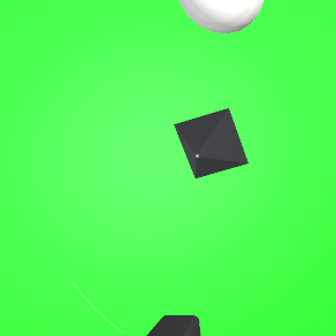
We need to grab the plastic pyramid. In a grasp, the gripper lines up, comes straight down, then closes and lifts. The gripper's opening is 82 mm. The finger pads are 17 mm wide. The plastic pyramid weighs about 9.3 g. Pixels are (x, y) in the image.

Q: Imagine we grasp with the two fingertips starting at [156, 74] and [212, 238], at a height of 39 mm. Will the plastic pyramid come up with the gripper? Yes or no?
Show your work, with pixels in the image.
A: Way in: clear.
Between the pads: nothing. They close 10 mm short of it.
Answer: No
